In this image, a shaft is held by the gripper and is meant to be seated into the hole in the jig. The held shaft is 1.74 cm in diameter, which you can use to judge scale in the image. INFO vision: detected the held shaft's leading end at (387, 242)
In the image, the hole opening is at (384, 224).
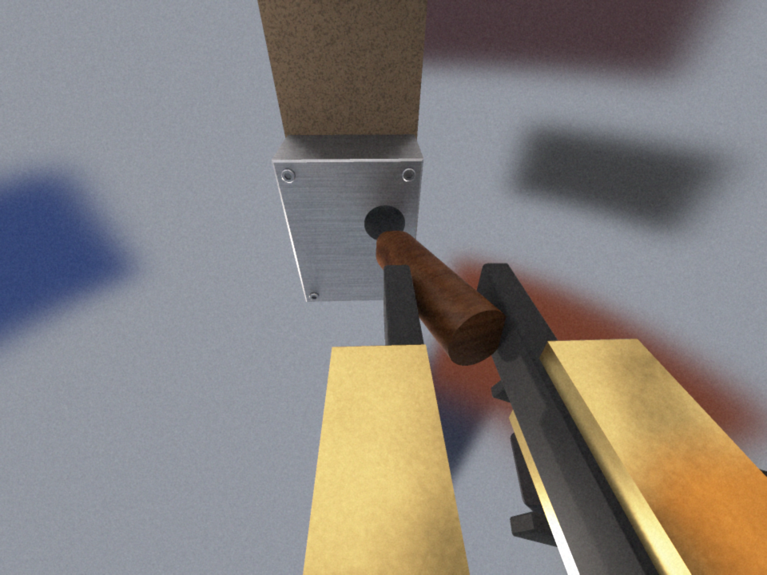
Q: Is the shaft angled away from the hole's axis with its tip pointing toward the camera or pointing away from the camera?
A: Away

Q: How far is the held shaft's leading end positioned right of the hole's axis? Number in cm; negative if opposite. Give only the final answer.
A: 0.1

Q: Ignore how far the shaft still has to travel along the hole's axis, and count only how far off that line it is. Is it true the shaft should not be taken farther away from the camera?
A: Yes

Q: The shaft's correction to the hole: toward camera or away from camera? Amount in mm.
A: Toward camera, 4 mm.

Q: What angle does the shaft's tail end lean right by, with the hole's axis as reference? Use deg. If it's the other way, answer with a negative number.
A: 18

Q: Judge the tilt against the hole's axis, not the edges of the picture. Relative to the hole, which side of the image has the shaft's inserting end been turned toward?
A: Left
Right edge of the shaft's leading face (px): (398, 239)
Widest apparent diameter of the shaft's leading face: 23 px
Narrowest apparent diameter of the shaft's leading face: 20 px
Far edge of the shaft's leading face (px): (388, 252)
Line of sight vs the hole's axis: 31°
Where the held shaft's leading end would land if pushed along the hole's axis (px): (386, 231)
